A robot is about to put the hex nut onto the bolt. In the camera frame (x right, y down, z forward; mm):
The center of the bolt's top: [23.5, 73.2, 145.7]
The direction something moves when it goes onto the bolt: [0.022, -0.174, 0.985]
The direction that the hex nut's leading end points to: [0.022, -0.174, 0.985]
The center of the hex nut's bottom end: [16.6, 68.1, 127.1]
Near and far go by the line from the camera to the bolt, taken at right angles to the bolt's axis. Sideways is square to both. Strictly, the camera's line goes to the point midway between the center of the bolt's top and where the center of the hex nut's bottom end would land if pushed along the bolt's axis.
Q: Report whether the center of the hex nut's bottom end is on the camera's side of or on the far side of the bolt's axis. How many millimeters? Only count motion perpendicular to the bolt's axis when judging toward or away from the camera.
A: camera's side, 9 mm

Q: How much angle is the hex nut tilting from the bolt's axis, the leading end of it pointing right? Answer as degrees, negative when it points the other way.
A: 0

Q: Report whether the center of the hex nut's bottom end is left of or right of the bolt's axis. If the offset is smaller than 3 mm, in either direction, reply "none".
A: left
